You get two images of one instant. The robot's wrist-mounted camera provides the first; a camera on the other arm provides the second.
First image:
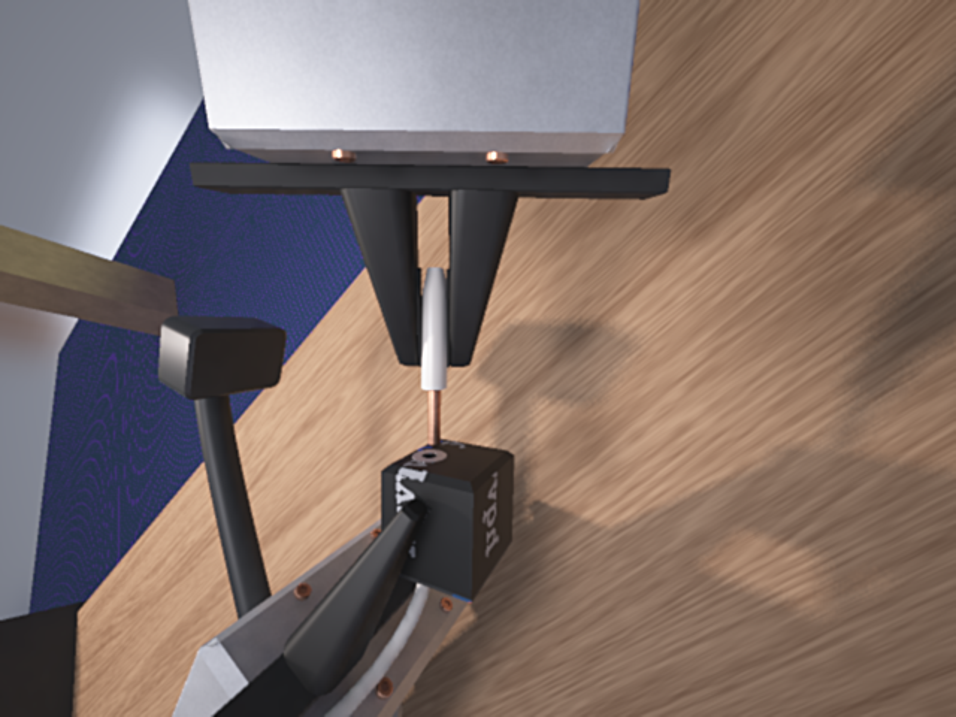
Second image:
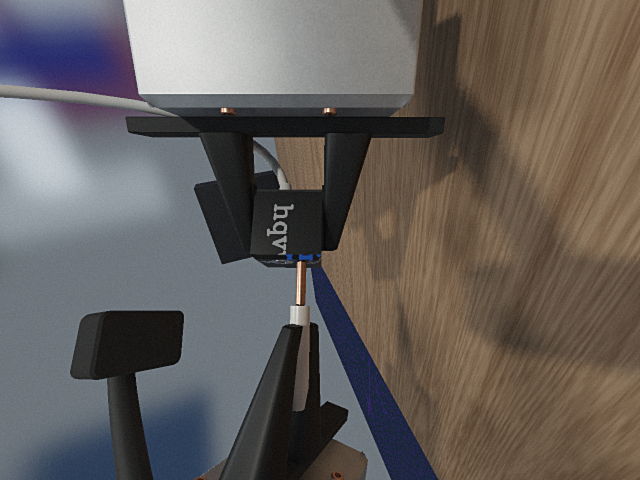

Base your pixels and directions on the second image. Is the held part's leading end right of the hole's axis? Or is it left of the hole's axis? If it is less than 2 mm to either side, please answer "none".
right
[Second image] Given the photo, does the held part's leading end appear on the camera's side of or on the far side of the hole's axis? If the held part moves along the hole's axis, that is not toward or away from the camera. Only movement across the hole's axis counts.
camera's side
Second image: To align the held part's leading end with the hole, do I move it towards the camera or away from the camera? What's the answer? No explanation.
away
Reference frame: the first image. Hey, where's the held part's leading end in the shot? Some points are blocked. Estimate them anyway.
(434, 444)
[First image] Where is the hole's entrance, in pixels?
(429, 455)
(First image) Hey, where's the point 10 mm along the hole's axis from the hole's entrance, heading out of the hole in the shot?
(429, 421)
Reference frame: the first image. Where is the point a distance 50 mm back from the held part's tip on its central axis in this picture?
(435, 282)
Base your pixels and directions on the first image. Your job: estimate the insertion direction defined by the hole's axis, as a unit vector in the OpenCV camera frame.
[-0.02, 0.99, 0.11]
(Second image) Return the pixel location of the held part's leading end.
(301, 261)
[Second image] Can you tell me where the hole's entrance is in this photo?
(282, 261)
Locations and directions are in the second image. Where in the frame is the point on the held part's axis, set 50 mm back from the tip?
(297, 395)
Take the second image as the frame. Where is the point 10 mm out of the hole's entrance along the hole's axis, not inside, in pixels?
(281, 285)
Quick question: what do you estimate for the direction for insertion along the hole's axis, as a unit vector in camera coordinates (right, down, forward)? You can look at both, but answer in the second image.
[0.01, -0.97, 0.24]
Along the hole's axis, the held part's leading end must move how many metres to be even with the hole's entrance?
0.0001 m
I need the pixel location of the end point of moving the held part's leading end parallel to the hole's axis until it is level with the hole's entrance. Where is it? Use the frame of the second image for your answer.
(301, 260)
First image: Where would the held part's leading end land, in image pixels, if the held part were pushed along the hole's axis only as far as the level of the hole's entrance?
(434, 444)
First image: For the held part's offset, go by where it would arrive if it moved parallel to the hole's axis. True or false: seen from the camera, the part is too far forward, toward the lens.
False
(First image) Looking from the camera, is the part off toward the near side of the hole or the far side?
Far side
